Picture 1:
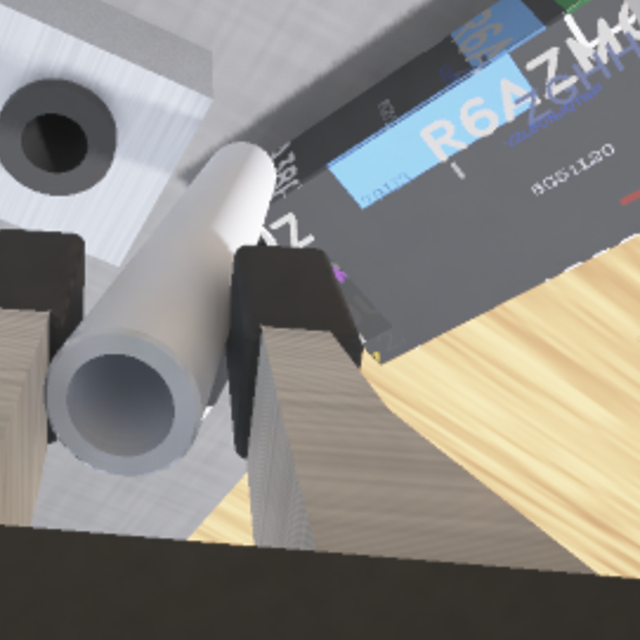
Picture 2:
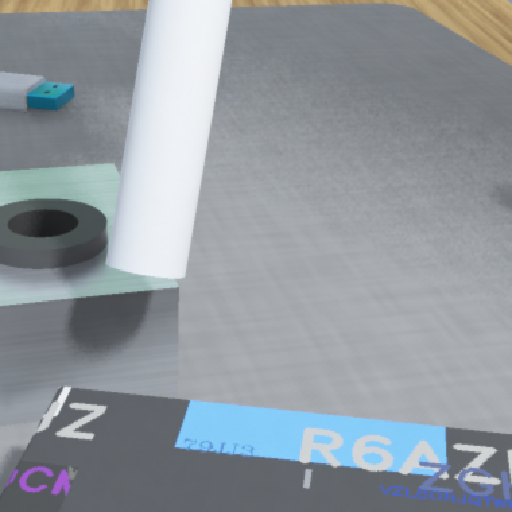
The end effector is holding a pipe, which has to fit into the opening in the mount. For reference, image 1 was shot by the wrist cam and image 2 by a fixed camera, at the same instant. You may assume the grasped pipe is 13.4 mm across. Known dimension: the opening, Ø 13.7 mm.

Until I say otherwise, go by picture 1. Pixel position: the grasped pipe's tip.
x=240, y=176

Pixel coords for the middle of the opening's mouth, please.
x=54, y=143

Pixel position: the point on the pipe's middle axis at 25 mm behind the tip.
x=225, y=204

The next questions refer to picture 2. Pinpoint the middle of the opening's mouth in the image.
x=43, y=223

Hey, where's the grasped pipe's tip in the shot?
x=145, y=269

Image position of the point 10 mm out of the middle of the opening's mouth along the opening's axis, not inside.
x=40, y=174

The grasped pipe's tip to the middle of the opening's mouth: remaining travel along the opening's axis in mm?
5 mm

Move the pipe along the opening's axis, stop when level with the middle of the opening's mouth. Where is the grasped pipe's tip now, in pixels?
x=145, y=298

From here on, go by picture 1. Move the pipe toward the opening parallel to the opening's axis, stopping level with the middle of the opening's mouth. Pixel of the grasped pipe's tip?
x=239, y=162

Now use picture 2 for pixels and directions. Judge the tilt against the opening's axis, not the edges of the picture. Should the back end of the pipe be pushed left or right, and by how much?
Left, 10.6°

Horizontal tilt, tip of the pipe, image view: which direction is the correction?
Right

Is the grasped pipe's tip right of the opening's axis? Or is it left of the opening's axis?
Right

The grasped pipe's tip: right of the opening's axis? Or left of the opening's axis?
Right

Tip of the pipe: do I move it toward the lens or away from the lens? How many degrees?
Away from the lens, 18.3°

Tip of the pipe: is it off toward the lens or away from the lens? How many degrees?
Toward the lens, 18.3°

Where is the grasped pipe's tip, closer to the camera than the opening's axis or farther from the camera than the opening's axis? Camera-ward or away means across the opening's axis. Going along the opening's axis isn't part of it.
Closer

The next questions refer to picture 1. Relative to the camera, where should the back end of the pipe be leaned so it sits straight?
Away from the camera

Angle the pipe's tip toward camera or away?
toward

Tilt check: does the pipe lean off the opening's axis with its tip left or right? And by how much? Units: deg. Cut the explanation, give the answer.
10.7° right

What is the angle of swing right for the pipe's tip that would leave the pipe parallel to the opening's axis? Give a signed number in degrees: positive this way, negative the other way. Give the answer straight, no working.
-10.7
